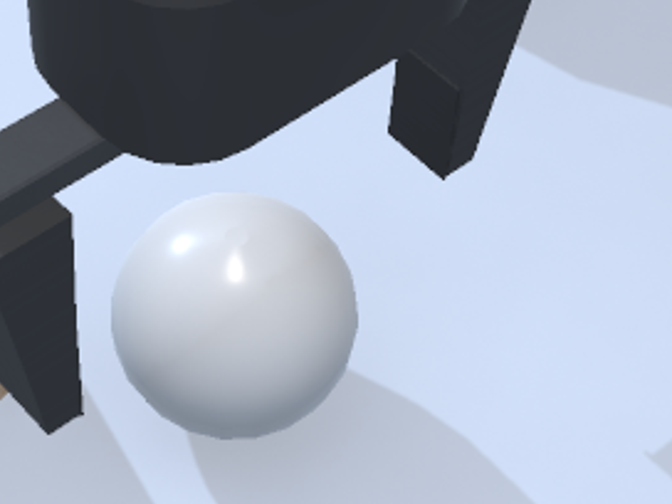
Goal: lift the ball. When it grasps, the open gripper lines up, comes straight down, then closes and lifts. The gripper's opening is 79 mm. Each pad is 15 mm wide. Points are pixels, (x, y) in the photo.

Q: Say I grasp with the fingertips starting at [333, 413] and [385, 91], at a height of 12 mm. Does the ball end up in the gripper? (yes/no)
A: no
